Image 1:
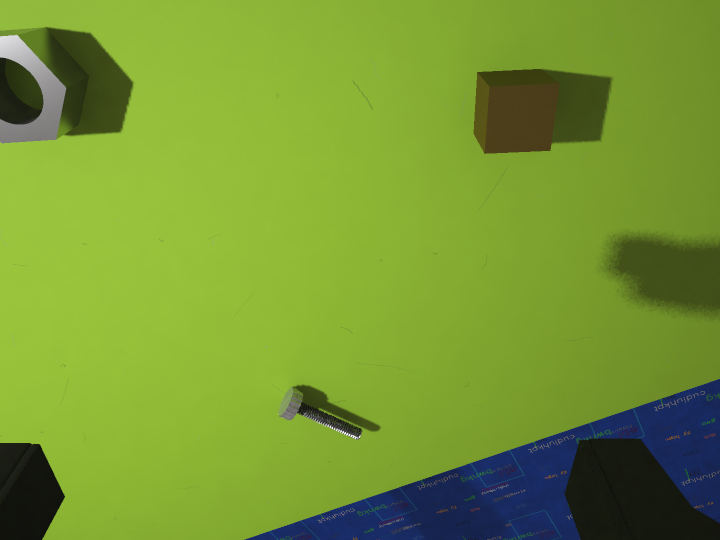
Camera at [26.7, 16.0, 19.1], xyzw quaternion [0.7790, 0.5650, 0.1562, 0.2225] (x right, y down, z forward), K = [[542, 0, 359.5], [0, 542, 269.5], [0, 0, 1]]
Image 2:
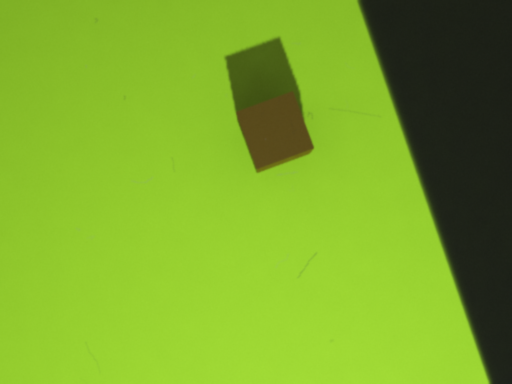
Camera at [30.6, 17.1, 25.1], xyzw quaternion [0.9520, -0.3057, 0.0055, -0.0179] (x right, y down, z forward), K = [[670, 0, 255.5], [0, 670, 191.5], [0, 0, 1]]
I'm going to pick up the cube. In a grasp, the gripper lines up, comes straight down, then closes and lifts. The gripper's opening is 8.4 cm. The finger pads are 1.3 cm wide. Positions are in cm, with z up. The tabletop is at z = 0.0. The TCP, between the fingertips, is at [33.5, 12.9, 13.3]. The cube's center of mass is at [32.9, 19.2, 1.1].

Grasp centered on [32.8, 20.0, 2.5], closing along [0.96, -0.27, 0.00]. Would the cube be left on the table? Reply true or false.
true
